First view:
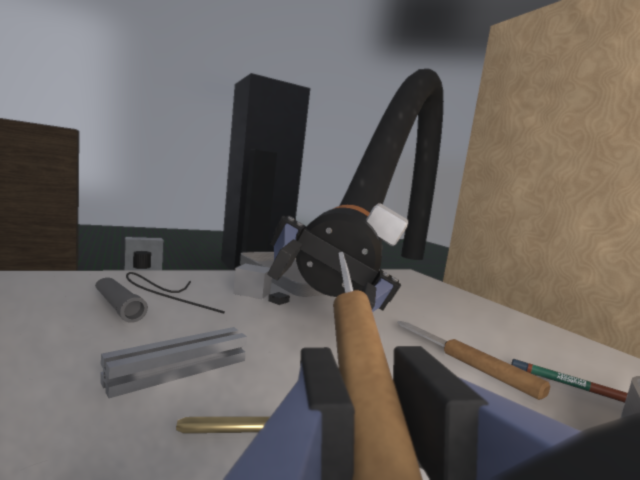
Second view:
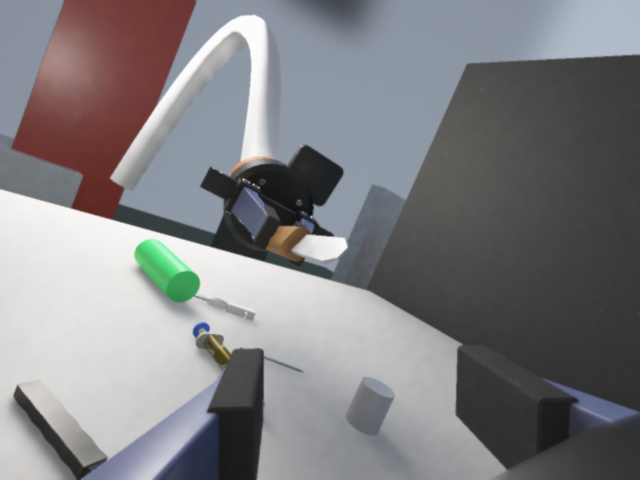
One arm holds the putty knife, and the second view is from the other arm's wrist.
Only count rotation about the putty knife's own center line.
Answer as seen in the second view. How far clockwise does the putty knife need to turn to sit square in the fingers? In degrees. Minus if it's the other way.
-19
